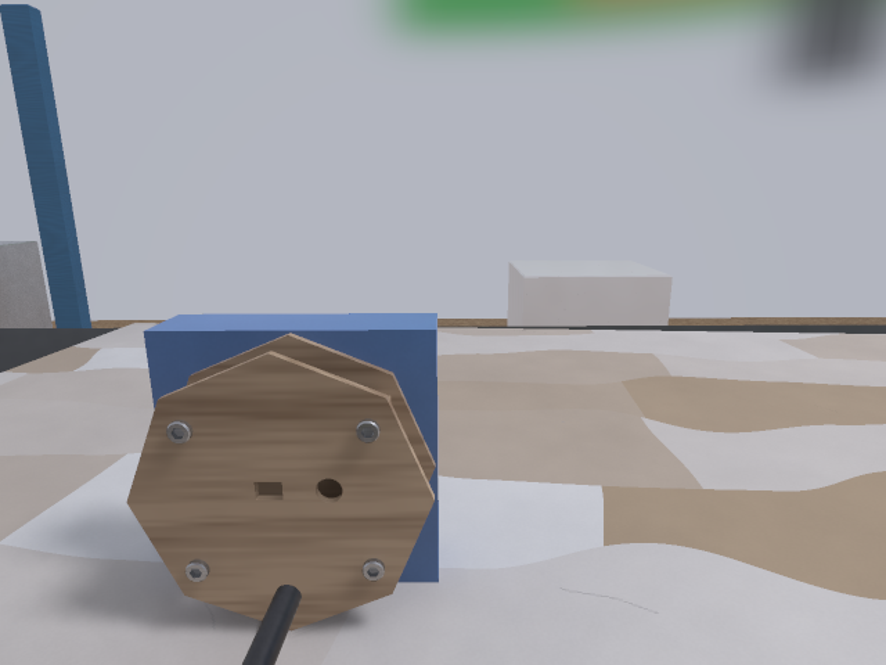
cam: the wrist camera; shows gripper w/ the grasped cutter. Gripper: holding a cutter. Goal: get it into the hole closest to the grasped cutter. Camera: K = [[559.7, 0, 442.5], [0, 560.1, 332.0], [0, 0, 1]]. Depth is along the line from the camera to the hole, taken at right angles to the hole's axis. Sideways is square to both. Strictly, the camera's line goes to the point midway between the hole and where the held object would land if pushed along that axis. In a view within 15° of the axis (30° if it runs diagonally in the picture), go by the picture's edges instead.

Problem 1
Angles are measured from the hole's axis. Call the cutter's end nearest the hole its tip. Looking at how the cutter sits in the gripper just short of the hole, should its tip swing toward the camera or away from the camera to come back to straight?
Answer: Its tip should swing 7° away from the camera.
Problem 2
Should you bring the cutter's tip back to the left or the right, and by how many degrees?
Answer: The left, 3°
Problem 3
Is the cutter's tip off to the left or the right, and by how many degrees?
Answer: The right, 3°
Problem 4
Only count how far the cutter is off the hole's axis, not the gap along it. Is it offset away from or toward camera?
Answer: Away
